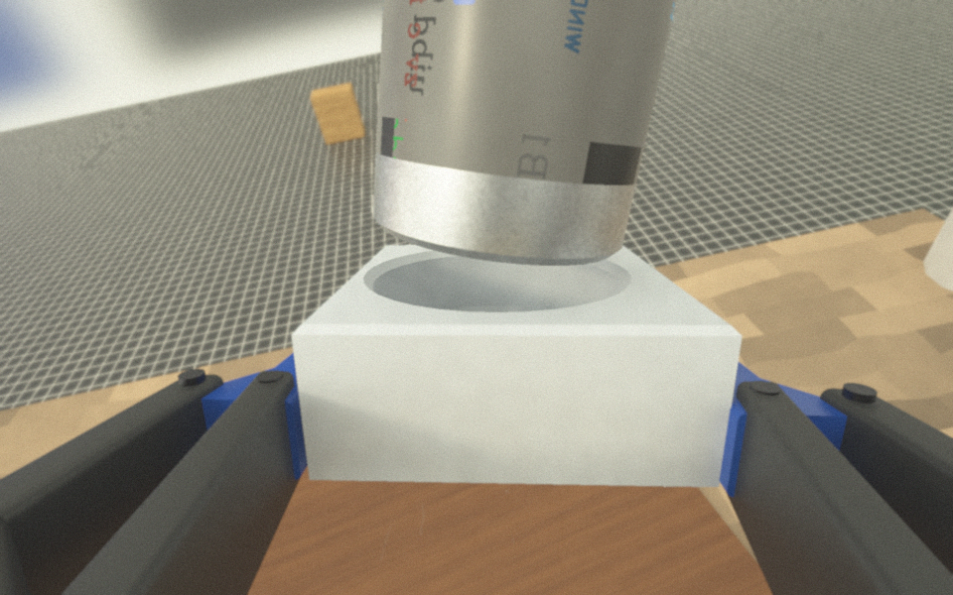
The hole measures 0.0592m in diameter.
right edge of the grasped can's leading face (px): (608, 246)
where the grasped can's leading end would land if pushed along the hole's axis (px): (495, 271)
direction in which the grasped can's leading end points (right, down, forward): [-0.11, 0.94, 0.33]
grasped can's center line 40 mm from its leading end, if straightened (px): (496, 47)
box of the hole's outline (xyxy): [372, 247, 621, 308]
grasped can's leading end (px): (496, 232)
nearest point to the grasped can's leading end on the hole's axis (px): (495, 232)
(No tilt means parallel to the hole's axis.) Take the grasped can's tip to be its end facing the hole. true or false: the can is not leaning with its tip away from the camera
false
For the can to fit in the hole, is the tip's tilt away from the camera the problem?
Yes
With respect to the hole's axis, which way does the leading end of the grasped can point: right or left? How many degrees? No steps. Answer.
left, 7.4°
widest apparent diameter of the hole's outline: 249 px
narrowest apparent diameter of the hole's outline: 61 px
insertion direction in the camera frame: [0.02, 0.96, 0.29]
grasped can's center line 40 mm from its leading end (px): (520, 47)
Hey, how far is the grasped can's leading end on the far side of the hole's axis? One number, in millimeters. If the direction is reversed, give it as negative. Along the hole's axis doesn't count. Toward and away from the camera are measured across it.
-0.1
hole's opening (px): (495, 271)
